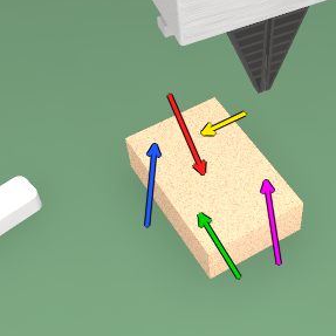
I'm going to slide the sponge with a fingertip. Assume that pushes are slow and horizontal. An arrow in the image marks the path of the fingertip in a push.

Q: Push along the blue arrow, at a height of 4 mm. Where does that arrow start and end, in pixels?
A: From [147, 225] to [154, 145]

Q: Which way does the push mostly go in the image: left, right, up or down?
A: up

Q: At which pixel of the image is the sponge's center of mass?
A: [212, 183]

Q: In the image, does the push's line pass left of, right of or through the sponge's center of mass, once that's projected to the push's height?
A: Left of it

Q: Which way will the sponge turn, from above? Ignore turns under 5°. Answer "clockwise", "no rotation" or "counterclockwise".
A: clockwise
